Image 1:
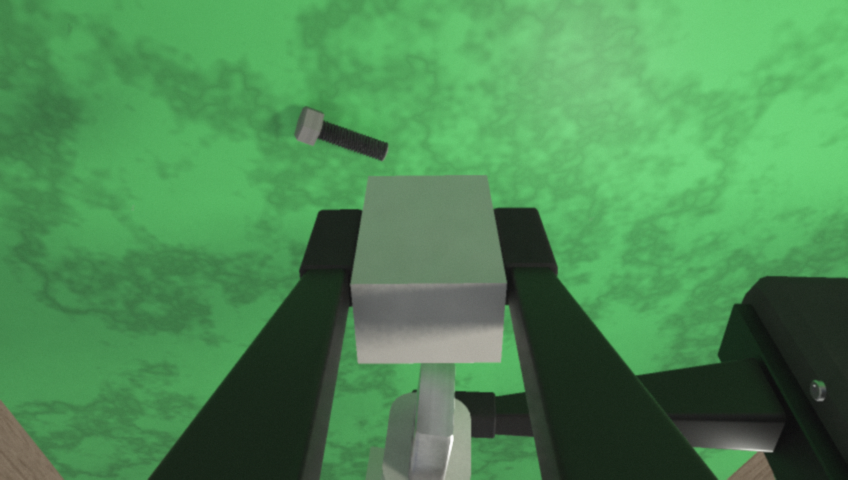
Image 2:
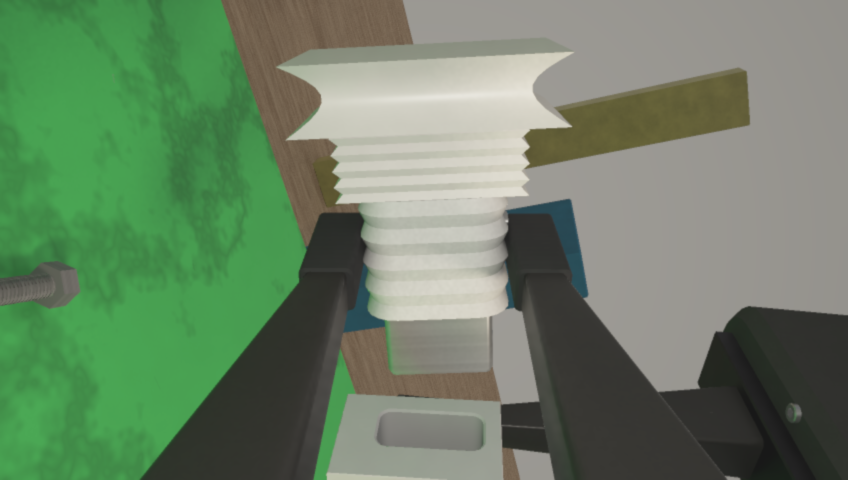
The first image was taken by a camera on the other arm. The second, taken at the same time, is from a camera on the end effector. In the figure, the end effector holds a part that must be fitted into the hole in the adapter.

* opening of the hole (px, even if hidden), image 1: (418, 304)
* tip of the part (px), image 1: (436, 395)
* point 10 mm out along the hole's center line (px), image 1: (419, 341)
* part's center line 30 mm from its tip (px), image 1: (422, 473)
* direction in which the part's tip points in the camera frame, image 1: [0.10, -0.80, -0.58]
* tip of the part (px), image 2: (440, 363)
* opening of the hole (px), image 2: (430, 428)
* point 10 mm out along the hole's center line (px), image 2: (430, 398)
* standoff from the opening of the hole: 24 mm
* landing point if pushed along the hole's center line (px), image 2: (440, 440)
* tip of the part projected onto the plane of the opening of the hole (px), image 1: (436, 312)
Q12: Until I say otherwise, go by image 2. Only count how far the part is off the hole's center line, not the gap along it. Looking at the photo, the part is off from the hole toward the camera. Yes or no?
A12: Yes
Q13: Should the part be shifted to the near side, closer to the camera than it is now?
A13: No
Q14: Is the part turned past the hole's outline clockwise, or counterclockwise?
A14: counterclockwise
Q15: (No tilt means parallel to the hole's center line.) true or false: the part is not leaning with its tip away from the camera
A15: true
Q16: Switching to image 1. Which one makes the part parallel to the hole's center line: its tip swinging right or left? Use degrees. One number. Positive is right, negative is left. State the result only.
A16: -7
